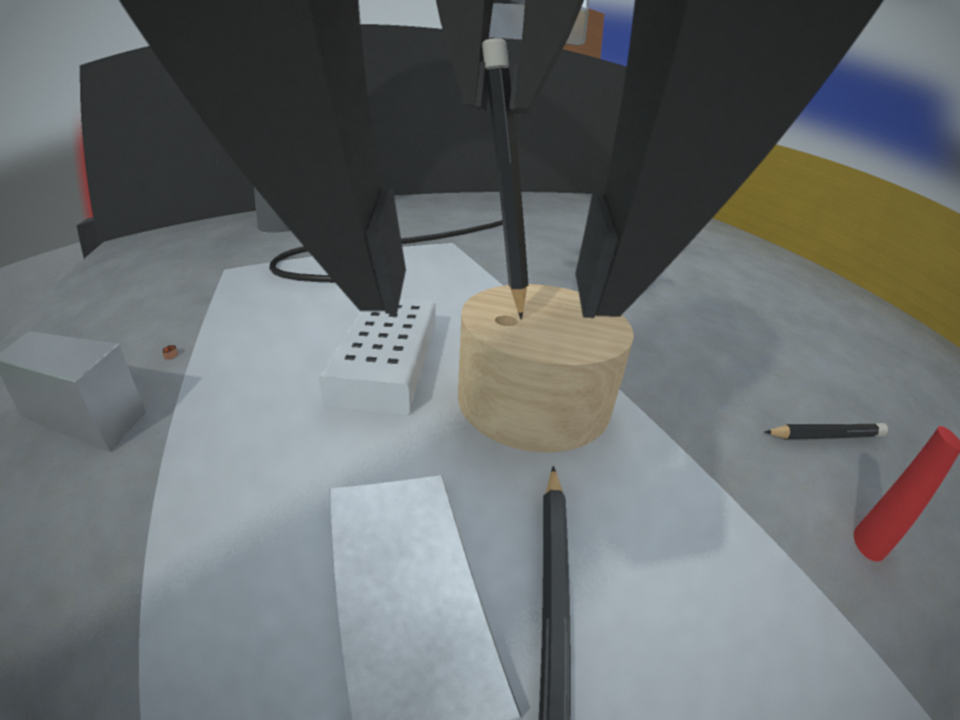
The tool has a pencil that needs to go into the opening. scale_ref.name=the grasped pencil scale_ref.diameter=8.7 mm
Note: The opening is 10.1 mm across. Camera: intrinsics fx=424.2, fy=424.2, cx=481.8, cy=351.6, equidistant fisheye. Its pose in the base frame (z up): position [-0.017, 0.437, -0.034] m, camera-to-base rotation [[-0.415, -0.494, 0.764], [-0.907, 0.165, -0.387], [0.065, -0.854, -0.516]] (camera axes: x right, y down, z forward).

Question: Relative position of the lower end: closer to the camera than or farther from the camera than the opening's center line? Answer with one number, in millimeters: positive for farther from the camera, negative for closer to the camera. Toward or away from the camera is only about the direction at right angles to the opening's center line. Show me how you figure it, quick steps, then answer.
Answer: Lower end at [521, 319], opening at [506, 320]
Gap along the axis ≈ 0.2 mm
Pushed straight in, it lands at [521, 319]
Its miss has a component of 2.7 px farther from the camera
Scale that way ≈ 1.02 px/mm
Offset = 2.7 / 1.02 = 2.6 mm
=> +2.6
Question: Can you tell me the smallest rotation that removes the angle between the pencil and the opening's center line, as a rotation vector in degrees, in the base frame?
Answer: [9, -4, 0]
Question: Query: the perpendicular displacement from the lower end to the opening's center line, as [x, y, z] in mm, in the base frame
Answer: [1.0, 6.8, 0.0]
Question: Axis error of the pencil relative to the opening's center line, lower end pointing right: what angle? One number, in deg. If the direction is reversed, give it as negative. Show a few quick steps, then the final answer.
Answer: Lower end at [521, 319]
50 mm back along its center line: [511, 206]
If it were straight, that would be at [533, 206]
The difference has a component of 22.1 px left
At about 2.55 px/mm, that's 22.1 / 2.55 = 8.7 mm
Its upper end leans asin(8.7 / 50) = 10° that way, so its lower end points right
=> +10
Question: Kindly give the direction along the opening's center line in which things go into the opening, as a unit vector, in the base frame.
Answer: [0.00, 0.00, -1.00]
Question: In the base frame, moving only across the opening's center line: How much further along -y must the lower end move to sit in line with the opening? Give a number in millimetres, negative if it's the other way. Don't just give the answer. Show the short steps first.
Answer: Move right ≈ -6.3 mm, along [-0.52, -0.86, 0.00]
Move farther from the camera ≈ -2.7 mm, along [0.86, -0.52, 0.00]
y: -6.3 × -0.86 + -2.7 × -0.52 = 6.8 mm
=> -6.8
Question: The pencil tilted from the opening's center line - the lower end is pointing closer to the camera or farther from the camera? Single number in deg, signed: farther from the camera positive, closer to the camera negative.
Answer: +1
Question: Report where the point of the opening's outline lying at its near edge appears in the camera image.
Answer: [505, 326]
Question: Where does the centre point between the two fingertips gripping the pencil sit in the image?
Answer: [497, 110]
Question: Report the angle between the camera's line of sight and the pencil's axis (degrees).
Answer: 63°
